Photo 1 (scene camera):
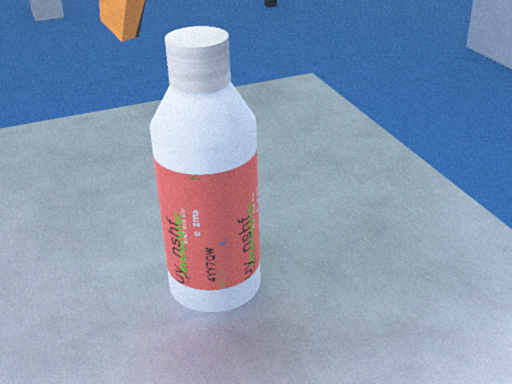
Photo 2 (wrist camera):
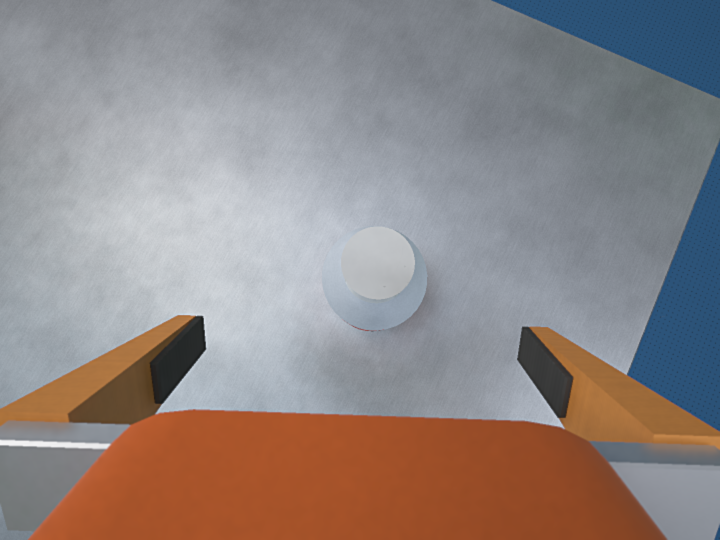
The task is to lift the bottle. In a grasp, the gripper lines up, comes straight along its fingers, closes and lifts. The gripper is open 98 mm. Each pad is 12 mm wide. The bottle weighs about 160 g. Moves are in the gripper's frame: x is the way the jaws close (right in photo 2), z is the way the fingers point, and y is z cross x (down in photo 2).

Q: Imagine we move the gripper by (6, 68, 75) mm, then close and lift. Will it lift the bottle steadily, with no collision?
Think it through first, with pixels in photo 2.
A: Open fingertips: (278, 390) and (463, 396)
Their height above the table: 67 mm
Way in: clear.
Between the pads: nothing. They close 31 mm to the side of it.
Answer: No

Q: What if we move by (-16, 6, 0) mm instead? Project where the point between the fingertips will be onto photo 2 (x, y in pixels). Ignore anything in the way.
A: (310, 354)

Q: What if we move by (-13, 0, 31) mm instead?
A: (329, 300)

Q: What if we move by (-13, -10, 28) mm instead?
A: (328, 278)

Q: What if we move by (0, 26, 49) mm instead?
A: (361, 343)

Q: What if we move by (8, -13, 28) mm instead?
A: (384, 273)

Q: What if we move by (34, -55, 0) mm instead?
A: (490, 157)

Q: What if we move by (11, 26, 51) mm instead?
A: (385, 341)

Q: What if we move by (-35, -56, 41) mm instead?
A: (272, 147)
